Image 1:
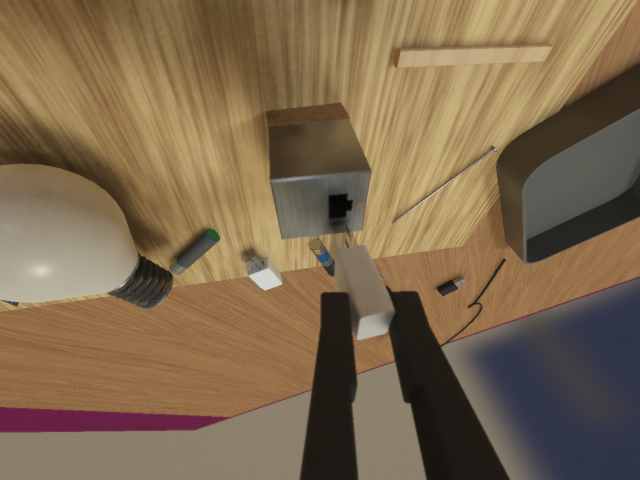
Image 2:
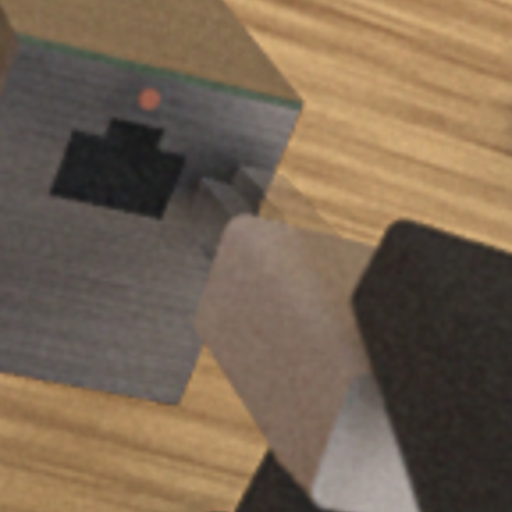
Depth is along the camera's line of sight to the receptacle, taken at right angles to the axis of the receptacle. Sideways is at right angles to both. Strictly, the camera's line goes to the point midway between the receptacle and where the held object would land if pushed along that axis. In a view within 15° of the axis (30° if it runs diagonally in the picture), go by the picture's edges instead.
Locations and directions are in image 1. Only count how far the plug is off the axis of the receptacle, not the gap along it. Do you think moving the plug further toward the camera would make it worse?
No
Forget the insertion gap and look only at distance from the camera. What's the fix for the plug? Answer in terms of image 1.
Move it toward the camera.
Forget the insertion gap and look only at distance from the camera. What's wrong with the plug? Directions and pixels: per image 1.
Too far from the camera.
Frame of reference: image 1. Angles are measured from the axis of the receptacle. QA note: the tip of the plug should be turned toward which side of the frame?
Right
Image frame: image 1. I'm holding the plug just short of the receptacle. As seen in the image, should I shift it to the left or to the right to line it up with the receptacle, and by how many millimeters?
To the right, 2.6 mm
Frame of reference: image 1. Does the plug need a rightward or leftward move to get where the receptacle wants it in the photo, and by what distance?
Rightward, 2.6 mm
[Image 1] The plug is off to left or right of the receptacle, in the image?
Left
